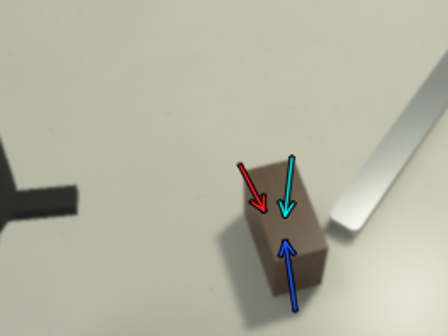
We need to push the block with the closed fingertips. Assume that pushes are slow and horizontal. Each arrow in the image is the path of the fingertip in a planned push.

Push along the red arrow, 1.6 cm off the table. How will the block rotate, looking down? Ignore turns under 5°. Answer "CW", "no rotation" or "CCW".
no rotation
